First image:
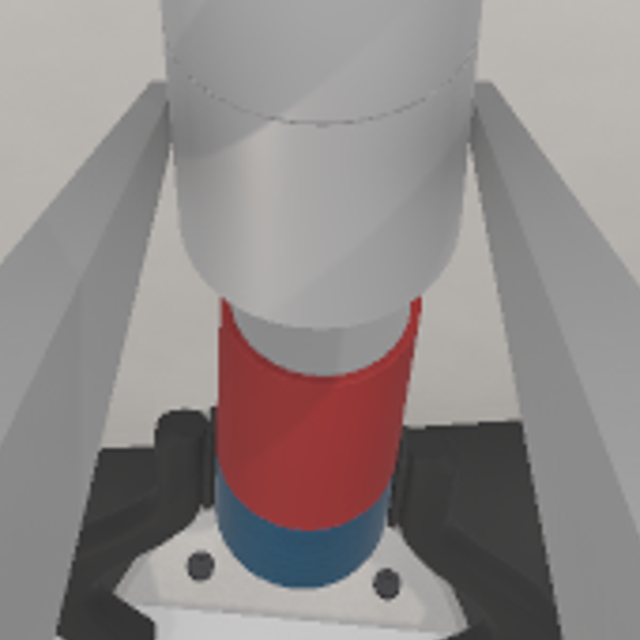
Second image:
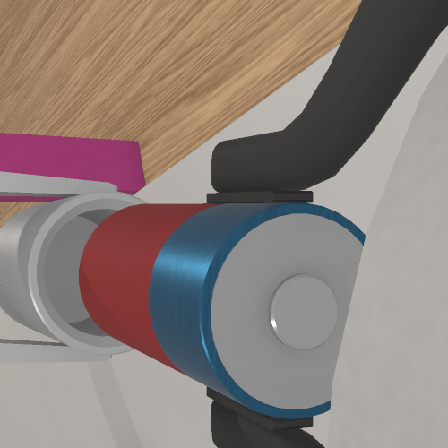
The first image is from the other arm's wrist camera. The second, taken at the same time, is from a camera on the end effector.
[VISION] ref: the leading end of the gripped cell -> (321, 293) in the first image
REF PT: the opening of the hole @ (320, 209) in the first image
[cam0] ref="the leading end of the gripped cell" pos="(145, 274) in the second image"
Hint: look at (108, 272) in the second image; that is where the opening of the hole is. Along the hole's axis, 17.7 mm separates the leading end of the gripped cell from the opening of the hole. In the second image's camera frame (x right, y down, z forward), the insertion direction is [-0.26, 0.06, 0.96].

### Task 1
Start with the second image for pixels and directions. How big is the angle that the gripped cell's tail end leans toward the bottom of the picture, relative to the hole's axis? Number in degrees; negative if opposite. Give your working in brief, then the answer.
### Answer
Tip at (145, 274)
50 mm back along its center line: (300, 311)
If it were straight, that would be at (300, 288)
The difference has a component of 23.1 px toward the bottom of the picture
At about 8.4 px/mm, that's 23.1 / 8.4 = 2.8 mm
Its tail end leans asin(2.8 / 50) = 3° that way, so its tip points toward the top of the picture
=> 3
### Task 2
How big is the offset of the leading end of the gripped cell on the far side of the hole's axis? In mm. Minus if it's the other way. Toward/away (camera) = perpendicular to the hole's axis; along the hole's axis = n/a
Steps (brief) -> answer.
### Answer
The second image: tip at (145, 274), hole at (108, 272)
The first image: tip at (321, 293), hole at (320, 209)
Let g be the gap along the axis, d the offset away from the second image's camera, and s the offset downward in the second image
s ≈ -0.2 mm
In the second image it looks 6.8 mm out along the axis: 0.32 g + 0.95 d = 6.8
In the first image it looks 10.5 mm out along the axis: 0.64 g - 0.76 d + 0.03 s = 10.5
Solving: g = 17.8 mm, d = 1.2 mm
=> 1.2
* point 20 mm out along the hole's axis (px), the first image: (319, 312)
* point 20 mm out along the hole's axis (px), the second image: (144, 275)
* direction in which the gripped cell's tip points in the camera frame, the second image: [-0.26, 0.00, 0.96]
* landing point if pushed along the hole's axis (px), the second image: (114, 271)
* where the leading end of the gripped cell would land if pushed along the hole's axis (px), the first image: (321, 201)
